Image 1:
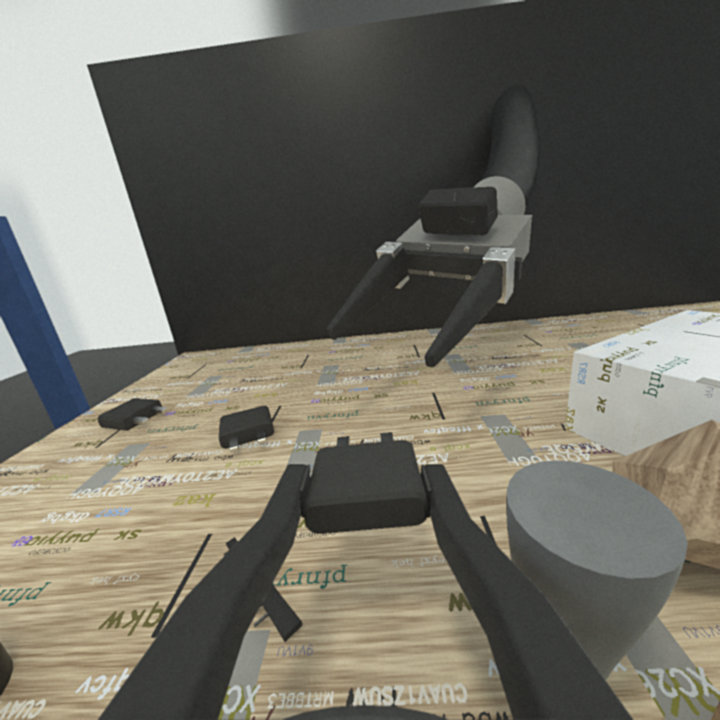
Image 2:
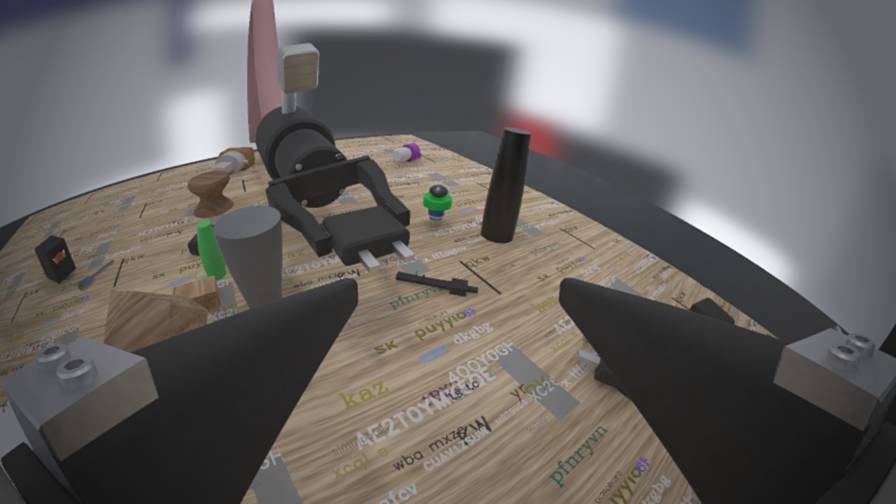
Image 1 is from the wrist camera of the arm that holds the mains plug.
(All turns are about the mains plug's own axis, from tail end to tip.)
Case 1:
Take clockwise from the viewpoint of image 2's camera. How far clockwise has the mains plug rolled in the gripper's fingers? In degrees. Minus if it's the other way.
+6
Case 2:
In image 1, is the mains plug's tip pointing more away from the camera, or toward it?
away
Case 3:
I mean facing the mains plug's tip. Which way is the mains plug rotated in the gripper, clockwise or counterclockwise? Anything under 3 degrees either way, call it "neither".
clockwise
